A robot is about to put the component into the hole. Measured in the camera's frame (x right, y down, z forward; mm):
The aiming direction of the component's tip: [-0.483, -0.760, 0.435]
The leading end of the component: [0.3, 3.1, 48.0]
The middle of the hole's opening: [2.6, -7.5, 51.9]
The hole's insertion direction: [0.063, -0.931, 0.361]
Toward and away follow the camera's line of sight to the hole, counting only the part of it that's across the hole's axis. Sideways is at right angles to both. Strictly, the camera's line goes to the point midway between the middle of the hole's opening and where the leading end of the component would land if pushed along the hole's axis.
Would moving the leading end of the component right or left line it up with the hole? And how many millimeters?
2 mm right

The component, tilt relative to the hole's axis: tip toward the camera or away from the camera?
Away

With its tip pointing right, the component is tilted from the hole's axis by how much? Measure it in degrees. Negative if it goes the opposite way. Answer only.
-32
